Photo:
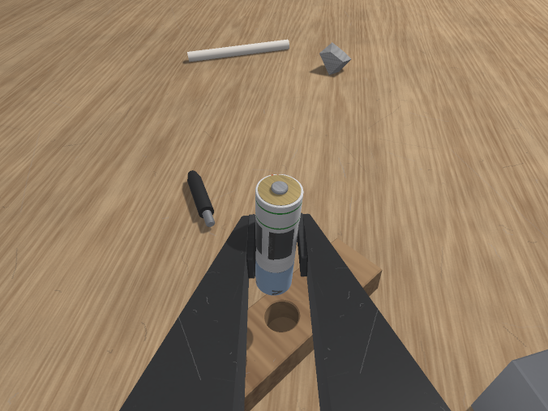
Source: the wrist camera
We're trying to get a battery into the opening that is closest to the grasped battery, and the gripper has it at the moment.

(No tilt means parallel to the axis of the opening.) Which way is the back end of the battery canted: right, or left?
It's canted right.

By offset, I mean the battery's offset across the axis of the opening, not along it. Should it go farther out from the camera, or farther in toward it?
Farther in toward the camera, 0.9 mm.

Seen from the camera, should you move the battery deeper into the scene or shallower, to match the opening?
Shallower

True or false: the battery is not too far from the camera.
False

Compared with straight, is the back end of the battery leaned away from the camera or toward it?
Toward the camera

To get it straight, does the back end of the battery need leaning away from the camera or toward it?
Away from the camera

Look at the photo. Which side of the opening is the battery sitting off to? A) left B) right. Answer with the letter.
A

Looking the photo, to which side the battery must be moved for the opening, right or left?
Right

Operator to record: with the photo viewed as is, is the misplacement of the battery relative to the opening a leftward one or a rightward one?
Leftward
